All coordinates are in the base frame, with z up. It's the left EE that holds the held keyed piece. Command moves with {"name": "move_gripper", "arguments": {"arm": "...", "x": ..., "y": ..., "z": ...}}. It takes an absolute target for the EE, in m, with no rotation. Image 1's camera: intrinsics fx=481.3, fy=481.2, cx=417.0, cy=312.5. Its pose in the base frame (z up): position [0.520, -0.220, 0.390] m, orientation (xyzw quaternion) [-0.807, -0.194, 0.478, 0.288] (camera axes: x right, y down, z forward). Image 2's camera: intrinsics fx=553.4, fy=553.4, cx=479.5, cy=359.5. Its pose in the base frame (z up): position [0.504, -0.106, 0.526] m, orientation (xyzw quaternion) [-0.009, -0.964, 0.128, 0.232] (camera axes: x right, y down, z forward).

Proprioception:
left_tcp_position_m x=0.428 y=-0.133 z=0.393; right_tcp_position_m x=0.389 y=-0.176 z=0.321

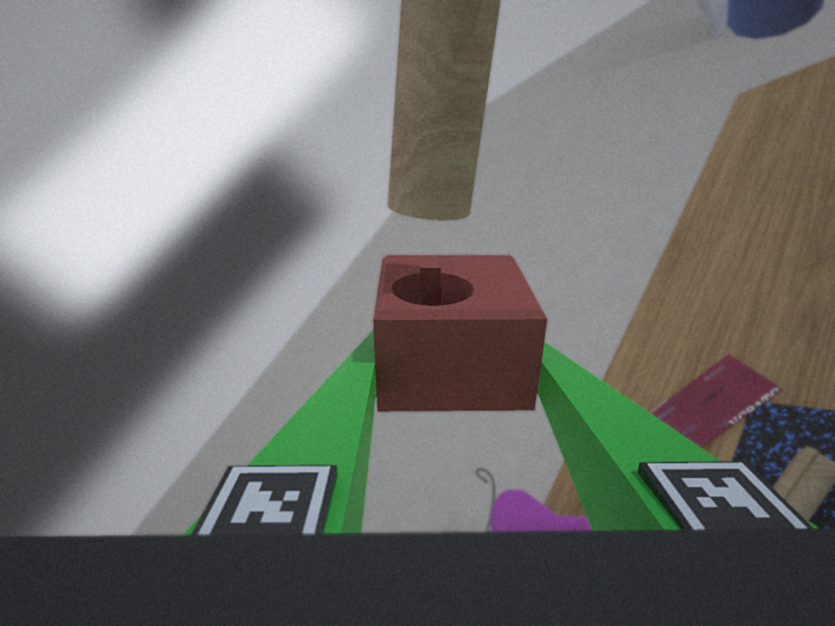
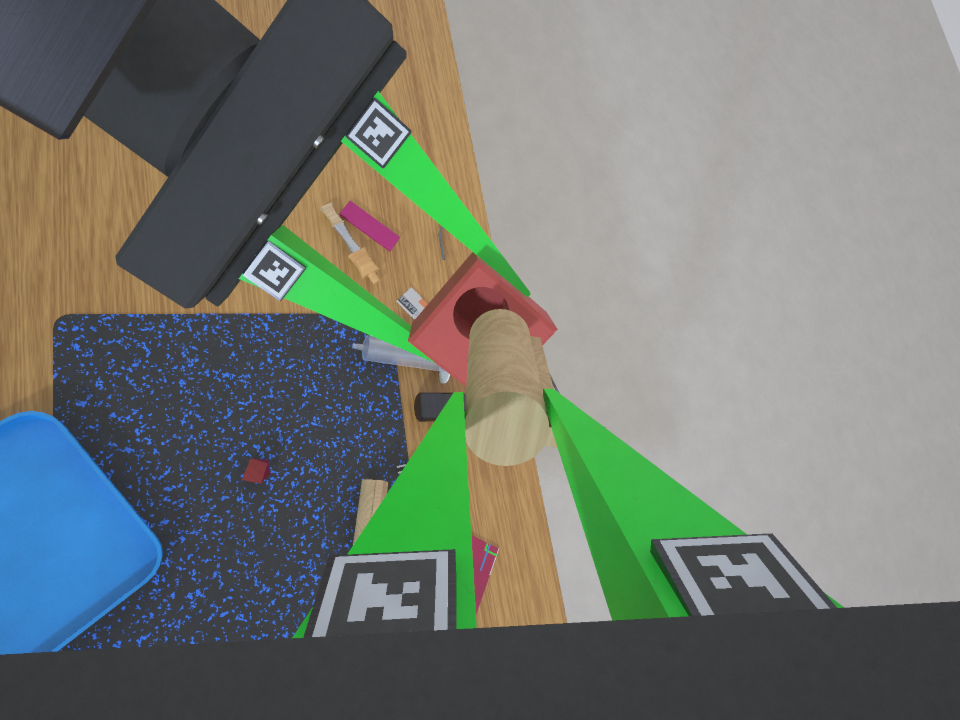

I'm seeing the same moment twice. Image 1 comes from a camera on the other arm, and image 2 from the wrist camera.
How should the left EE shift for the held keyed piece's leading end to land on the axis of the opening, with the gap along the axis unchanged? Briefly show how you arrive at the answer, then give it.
Now at x=0.428 y=-0.133 z=0.393
Move by x=0.006 y=-0.003 z=0.000
x: 0.428 + 0.006 = 0.434
y: -0.133 - 0.003 = -0.136
z: 0.393 + 0.000 = 0.393
Answer: {"name": "move_gripper", "arguments": {"arm": "left", "x": 0.434, "y": -0.136, "z": 0.393}}
